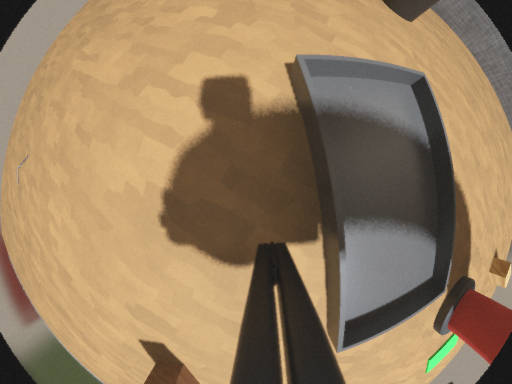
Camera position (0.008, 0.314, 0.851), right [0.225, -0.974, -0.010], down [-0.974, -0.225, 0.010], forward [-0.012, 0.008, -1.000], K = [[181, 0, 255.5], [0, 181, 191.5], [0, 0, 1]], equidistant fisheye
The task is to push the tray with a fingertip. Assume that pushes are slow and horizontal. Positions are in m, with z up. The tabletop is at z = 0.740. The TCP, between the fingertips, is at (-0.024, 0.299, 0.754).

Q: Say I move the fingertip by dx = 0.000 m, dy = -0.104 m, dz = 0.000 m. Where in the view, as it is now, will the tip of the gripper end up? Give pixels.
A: (402, 268)

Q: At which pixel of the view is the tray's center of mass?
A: (399, 202)

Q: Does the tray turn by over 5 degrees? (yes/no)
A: yes
